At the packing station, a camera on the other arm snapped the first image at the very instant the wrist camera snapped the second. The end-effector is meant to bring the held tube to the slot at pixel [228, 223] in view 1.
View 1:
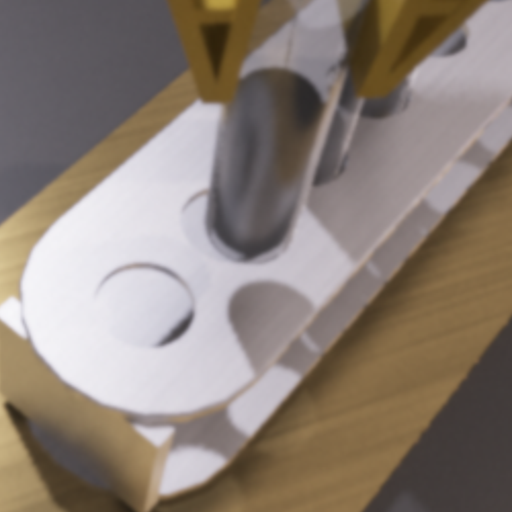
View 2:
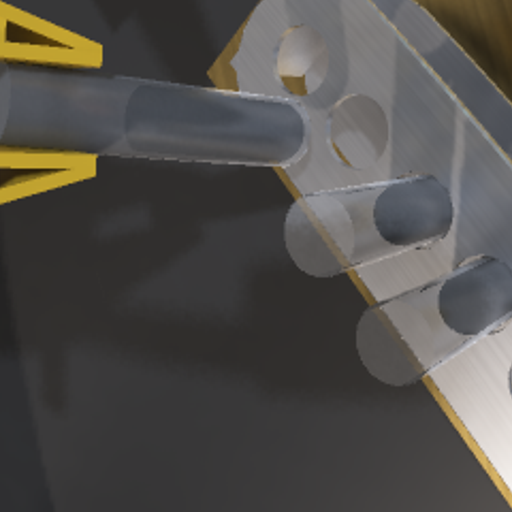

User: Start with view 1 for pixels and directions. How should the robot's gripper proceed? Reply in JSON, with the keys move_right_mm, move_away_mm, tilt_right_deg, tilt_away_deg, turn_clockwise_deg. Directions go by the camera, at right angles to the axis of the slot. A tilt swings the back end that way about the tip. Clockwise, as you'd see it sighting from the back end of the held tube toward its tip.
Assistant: {"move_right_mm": -2.6, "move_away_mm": 6.5, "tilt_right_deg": 1, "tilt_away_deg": 12, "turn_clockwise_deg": 0}
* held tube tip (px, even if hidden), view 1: (249, 225)
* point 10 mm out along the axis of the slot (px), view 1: (239, 176)
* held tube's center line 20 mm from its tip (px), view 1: (267, 146)
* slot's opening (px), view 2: (356, 131)
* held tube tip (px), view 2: (290, 133)
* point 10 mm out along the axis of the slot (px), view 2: (321, 133)
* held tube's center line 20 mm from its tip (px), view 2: (188, 123)
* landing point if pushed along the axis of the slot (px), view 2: (321, 131)
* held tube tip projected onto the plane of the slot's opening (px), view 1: (238, 267)
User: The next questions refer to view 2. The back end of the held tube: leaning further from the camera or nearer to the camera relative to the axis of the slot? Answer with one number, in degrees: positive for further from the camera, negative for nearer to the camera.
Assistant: 10.6
